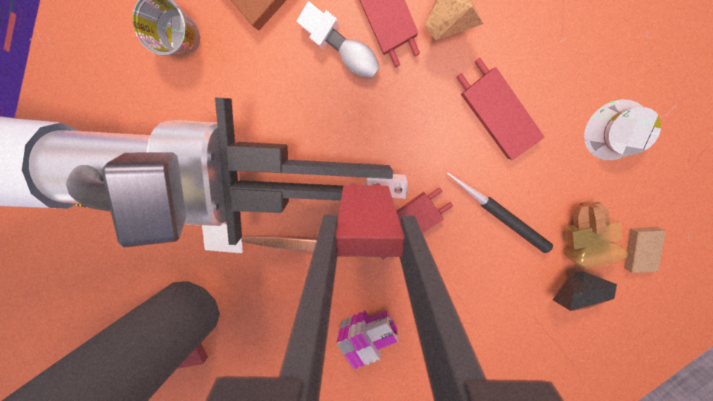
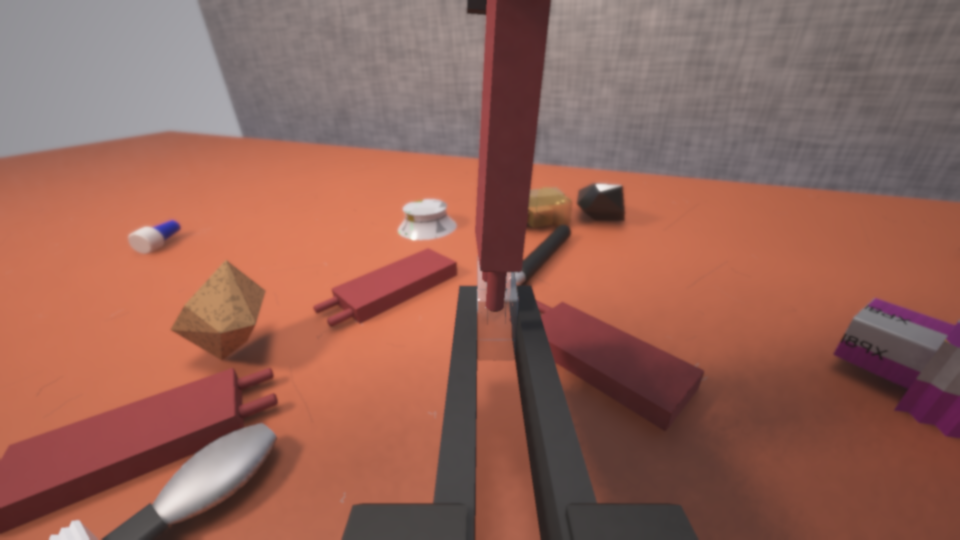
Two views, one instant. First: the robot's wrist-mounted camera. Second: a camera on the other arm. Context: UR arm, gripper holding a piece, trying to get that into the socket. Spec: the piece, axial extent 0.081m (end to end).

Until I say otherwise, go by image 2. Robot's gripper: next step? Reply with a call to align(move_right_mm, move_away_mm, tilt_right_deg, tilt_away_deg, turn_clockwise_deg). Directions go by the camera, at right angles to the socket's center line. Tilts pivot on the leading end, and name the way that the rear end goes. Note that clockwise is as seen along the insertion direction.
align(1.2, 14.6, -3, -6, 3)
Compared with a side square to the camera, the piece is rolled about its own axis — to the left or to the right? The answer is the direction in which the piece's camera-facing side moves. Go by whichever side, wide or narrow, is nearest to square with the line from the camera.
right
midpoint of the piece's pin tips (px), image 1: (365, 185)
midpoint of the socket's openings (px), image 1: (386, 189)
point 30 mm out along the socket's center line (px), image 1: (386, 203)
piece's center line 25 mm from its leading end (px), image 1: (366, 199)
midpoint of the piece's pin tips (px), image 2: (491, 293)
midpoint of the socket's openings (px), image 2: (496, 274)
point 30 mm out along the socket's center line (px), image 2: (498, 181)
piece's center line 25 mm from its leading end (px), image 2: (498, 205)
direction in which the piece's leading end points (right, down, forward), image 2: [-0.06, 0.91, 0.41]
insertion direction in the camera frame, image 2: [0.00, 0.87, 0.50]
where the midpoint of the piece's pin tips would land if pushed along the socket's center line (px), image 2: (491, 300)
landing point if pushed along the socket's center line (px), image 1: (365, 184)
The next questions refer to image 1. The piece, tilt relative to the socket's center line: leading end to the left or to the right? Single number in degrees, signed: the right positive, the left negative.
-6.0
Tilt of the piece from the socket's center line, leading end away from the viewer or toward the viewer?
toward
